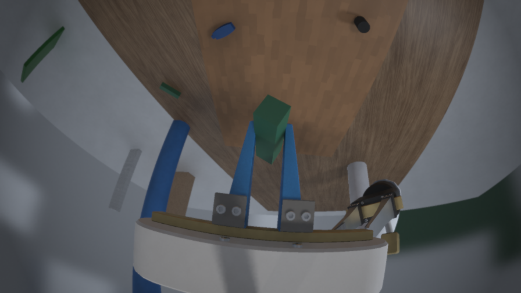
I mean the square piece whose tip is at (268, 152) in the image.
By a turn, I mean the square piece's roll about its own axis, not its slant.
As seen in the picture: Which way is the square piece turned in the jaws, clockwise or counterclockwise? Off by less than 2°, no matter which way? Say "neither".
Clockwise
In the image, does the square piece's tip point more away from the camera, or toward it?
Away
